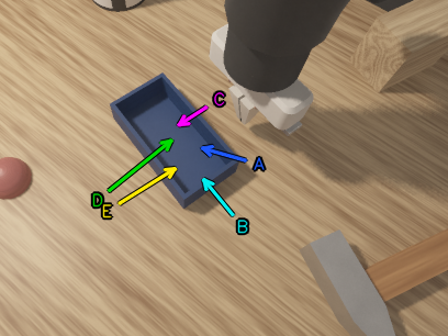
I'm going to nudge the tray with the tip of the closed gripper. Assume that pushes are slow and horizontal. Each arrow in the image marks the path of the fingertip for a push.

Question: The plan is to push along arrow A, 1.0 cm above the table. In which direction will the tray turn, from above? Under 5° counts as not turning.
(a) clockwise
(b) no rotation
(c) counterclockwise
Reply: a
